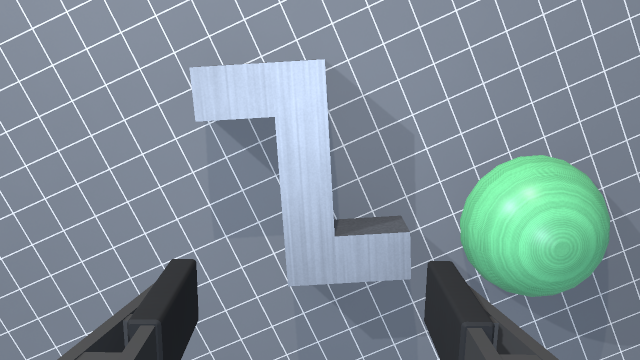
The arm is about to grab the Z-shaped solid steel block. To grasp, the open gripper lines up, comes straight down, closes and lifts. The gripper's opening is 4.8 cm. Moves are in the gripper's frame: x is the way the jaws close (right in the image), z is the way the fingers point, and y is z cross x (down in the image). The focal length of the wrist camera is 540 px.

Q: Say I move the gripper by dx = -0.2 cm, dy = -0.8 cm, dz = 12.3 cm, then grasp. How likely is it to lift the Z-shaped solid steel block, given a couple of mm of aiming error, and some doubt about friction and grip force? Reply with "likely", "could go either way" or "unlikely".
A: likely

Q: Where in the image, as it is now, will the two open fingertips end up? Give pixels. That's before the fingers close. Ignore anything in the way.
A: (252, 151) and (363, 152)

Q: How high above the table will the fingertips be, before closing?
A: 0.8 cm

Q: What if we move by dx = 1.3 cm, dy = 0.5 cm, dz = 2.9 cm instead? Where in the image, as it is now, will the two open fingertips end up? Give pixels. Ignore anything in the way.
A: (270, 260) and (449, 262)

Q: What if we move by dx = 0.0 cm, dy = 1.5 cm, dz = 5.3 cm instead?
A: (235, 263) and (388, 264)

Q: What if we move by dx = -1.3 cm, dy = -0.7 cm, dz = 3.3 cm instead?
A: (173, 213) and (352, 215)

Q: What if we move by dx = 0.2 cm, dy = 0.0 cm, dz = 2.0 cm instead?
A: (223, 255) and (417, 257)
